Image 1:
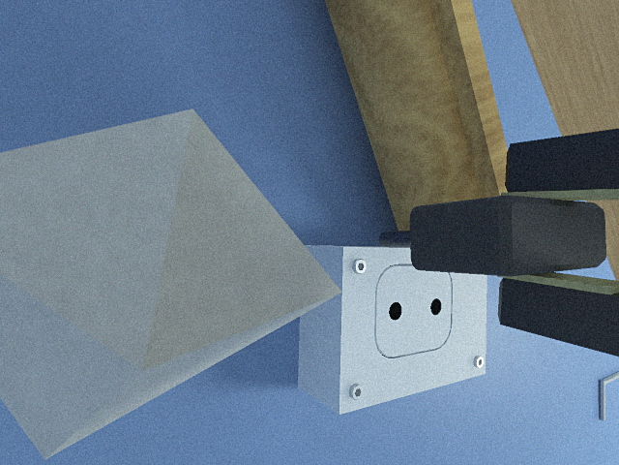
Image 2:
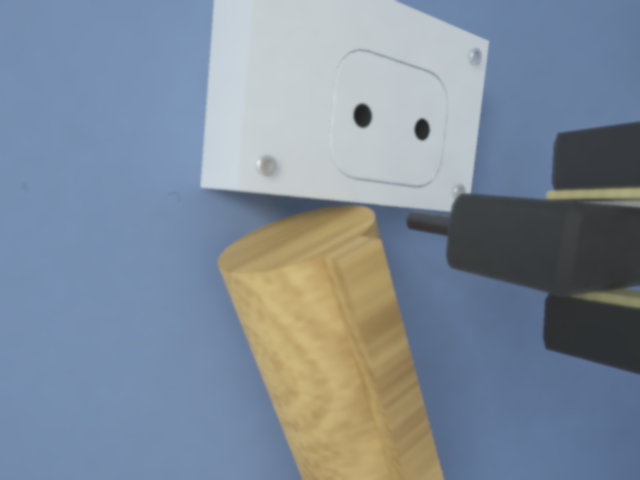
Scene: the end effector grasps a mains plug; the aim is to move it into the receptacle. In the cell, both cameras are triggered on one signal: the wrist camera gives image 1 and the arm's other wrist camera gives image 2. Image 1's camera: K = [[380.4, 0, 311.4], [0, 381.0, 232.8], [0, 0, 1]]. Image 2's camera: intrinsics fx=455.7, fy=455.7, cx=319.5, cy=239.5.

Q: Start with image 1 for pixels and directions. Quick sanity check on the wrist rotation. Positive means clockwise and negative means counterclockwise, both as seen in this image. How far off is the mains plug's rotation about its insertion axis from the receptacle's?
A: -2°

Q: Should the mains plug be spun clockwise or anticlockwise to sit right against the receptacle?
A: clockwise

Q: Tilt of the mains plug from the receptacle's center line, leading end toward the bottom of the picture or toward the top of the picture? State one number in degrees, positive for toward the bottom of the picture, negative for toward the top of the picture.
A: 1

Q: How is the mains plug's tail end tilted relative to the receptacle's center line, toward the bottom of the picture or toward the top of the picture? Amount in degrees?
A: 1° up

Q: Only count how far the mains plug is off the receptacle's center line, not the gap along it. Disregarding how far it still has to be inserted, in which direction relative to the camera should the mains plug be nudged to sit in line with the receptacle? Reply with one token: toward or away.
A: away

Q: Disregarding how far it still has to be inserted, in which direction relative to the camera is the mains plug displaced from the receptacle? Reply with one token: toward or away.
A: toward

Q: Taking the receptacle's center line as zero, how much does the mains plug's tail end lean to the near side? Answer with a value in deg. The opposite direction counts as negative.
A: 1
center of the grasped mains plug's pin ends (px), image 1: (407, 239)
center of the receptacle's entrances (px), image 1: (416, 308)
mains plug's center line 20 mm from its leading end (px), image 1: (467, 237)
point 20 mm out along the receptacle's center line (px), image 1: (471, 320)
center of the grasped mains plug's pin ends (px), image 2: (439, 221)
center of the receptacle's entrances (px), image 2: (393, 123)
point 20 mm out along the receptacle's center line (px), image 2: (460, 113)
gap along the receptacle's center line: 7 mm
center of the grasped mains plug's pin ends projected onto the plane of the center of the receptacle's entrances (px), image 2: (419, 218)
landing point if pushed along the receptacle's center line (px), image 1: (391, 239)

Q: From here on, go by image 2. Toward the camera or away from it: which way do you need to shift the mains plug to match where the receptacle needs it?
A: Toward

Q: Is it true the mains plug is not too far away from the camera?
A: No
